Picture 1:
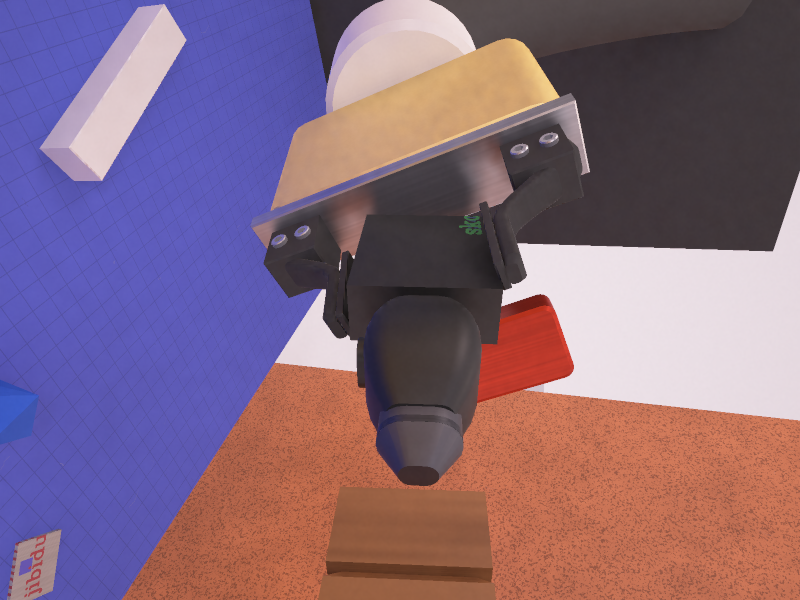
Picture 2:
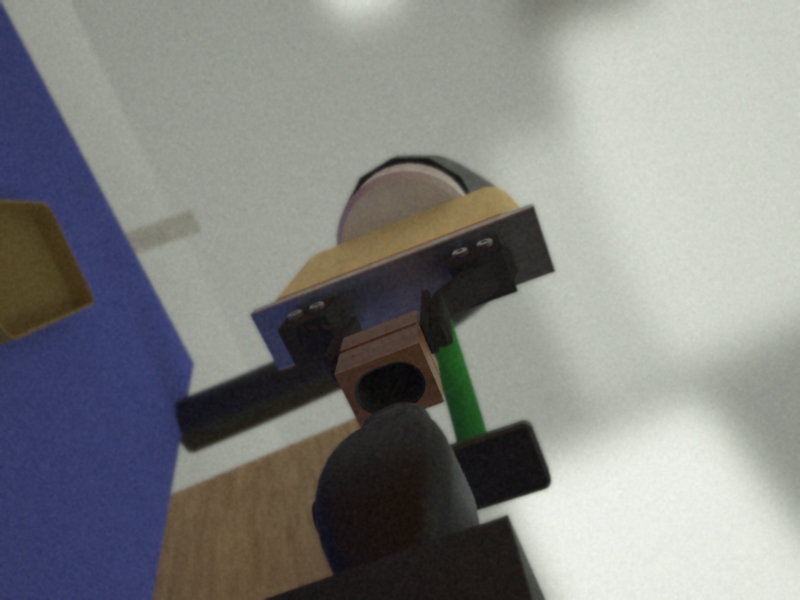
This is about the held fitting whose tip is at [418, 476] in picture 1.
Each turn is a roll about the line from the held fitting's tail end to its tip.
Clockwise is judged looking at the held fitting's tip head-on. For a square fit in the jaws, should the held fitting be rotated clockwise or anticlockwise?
anticlockwise
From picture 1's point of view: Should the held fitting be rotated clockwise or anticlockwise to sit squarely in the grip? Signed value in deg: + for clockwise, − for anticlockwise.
-22
